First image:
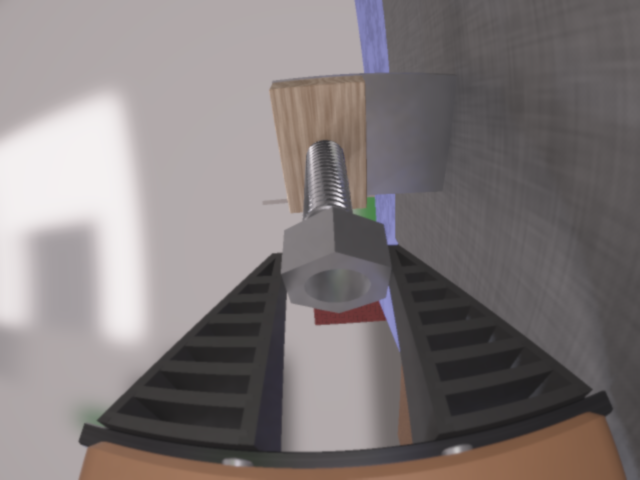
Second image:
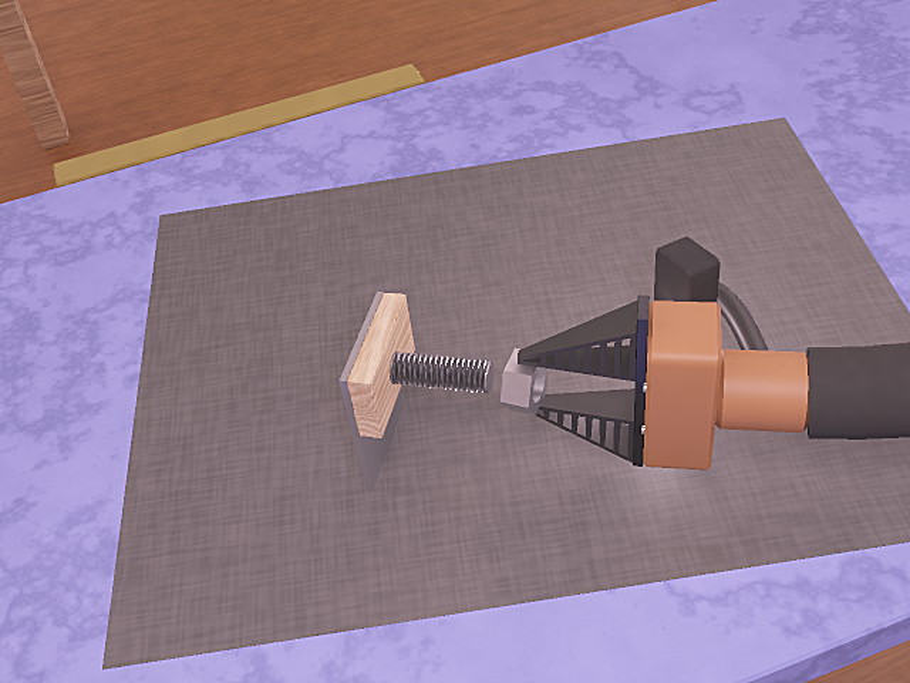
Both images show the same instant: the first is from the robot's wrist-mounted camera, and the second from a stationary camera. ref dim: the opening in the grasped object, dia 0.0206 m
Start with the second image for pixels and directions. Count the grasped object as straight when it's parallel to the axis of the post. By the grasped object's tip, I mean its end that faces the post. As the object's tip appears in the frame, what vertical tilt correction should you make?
Tip tilted down
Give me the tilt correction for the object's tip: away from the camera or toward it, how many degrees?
Toward the camera, 6.6°
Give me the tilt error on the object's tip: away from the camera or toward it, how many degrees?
Away from the camera, 6.6°
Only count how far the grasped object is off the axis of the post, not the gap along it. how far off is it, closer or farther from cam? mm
farther, 3 mm
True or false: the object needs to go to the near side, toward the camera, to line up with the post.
True
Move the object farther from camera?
No
